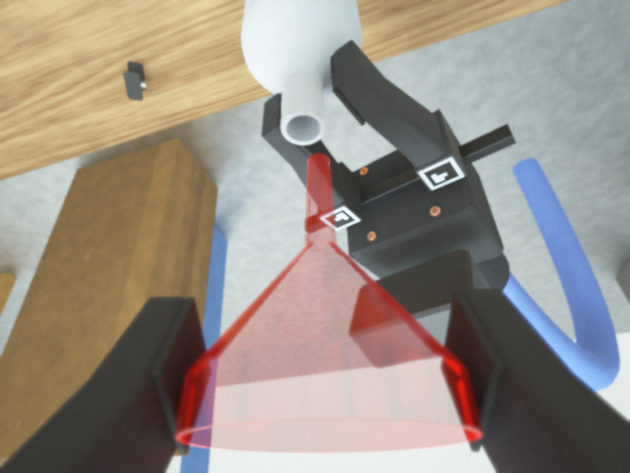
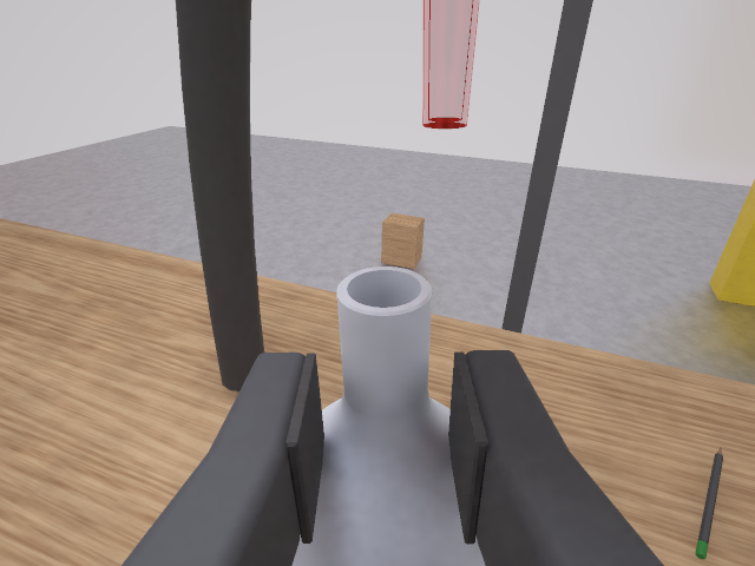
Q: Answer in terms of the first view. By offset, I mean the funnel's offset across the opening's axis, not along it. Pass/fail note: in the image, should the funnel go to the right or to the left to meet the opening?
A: To the left
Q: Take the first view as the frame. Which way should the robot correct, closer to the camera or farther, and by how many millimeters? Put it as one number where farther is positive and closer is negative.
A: +9.5 mm
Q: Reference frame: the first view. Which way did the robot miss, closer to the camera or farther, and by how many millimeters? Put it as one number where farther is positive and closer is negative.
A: -9.5 mm
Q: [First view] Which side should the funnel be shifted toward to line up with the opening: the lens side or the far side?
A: the far side
